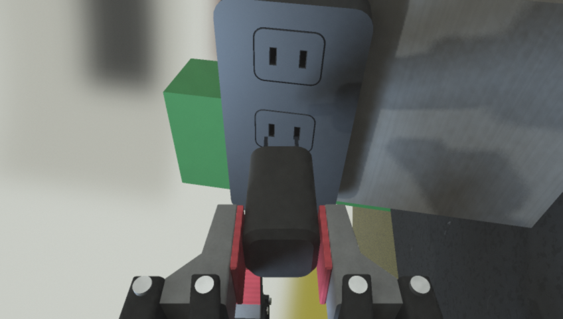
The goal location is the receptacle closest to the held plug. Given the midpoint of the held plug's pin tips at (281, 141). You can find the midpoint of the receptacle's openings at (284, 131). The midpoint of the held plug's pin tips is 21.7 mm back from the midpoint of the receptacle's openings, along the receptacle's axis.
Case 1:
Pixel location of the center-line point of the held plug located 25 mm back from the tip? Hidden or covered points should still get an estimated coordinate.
(281, 184)
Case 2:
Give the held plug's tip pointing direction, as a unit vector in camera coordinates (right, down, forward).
[0.00, -0.67, 0.74]
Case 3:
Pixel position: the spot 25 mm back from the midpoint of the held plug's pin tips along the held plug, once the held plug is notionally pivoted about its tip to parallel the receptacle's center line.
(271, 183)
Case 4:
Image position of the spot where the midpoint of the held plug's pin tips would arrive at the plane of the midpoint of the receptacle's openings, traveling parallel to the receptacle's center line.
(288, 113)
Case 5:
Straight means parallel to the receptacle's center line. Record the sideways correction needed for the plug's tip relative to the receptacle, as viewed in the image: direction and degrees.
Right, 9°
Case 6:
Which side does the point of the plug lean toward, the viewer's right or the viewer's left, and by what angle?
The viewer's left, 9°
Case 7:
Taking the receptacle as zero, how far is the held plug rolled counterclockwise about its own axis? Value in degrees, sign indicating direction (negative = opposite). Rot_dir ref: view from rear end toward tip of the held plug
+2
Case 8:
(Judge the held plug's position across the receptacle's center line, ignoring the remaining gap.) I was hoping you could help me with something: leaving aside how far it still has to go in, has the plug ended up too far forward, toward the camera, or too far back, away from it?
forward
